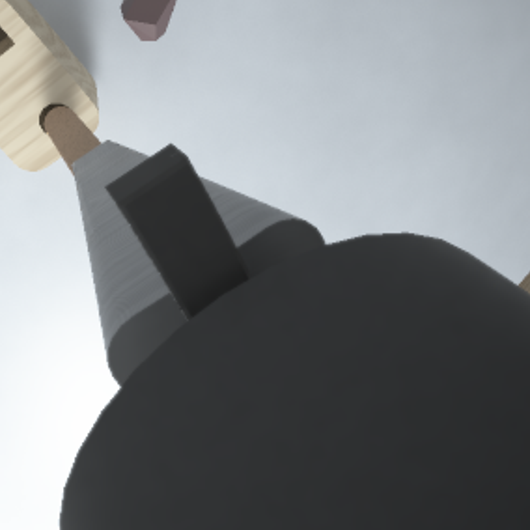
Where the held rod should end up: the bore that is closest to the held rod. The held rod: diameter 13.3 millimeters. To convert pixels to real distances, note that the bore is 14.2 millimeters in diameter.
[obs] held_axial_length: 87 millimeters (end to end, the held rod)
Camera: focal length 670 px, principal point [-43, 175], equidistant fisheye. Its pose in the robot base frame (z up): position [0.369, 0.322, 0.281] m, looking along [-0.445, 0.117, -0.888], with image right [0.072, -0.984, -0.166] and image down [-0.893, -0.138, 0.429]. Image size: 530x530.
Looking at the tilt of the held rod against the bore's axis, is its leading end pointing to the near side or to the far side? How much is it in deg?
far side, 8°

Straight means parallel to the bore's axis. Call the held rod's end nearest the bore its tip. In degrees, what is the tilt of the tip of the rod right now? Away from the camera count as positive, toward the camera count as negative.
+8°

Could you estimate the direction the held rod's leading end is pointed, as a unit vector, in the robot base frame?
[-0.16, 0.18, -0.97]

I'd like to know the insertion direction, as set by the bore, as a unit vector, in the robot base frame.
[0.00, 0.00, -1.00]

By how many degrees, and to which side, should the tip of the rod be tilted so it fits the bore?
11° to the right

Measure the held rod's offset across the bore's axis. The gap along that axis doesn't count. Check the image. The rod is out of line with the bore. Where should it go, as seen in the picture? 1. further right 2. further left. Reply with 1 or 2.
2

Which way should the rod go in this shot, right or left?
It should go left.
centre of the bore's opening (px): [56, 120]
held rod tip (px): [61, 123]
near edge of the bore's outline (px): [58, 103]
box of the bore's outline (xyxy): [38, 103, 75, 137]
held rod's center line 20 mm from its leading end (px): [70, 136]
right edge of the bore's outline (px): [74, 121]
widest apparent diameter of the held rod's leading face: 34 px
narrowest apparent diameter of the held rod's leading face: 33 px
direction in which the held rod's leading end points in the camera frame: [-0.02, -0.30, 0.95]
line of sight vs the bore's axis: 21°
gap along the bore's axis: 3.1 mm
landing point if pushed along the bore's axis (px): [61, 120]
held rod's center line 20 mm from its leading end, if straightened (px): [59, 143]
